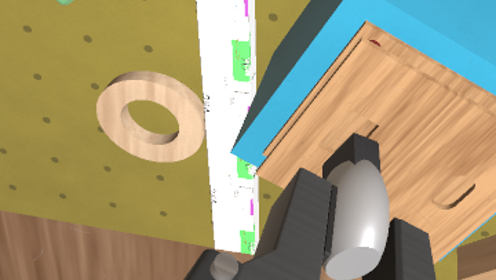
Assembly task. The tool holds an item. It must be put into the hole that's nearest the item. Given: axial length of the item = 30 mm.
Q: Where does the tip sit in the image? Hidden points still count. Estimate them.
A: [350, 152]

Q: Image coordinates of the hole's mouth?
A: [347, 135]

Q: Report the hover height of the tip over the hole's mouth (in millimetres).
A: 4 mm

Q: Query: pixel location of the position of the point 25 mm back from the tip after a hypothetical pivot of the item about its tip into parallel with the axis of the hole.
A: [333, 236]

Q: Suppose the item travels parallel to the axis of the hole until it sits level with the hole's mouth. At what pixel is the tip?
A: [352, 142]

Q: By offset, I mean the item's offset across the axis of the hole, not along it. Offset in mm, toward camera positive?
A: -2 mm

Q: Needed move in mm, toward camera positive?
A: 2 mm

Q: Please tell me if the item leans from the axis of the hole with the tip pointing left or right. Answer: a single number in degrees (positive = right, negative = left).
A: -11

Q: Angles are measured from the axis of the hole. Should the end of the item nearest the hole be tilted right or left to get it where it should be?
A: right

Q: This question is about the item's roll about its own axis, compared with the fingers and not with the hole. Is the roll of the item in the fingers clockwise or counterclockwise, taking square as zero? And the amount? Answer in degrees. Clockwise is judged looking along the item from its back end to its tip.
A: clockwise, 3°

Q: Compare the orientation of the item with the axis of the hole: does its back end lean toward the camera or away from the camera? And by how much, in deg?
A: away, 4°

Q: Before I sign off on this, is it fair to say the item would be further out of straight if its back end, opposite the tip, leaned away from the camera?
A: Yes

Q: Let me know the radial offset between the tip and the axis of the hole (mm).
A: 3 mm
